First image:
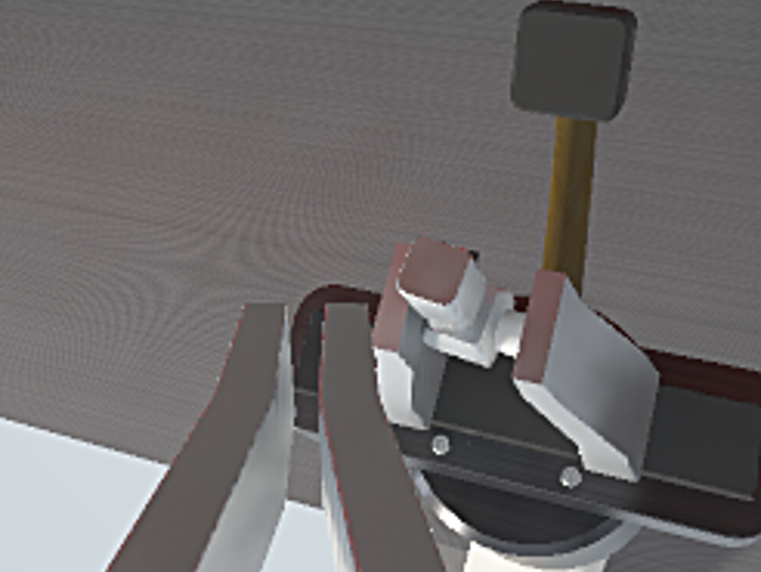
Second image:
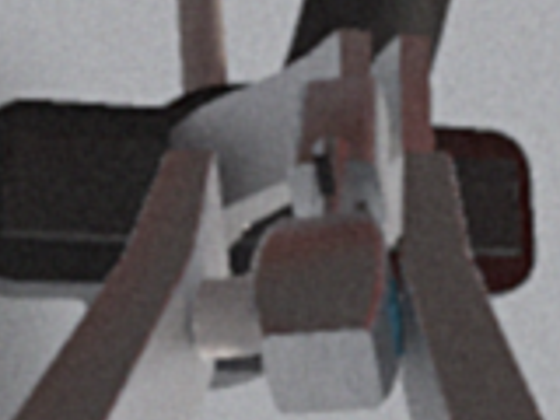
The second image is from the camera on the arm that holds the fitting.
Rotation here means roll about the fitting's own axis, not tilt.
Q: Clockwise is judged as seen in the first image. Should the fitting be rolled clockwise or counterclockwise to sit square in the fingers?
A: Counterclockwise
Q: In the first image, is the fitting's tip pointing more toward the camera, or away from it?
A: Toward
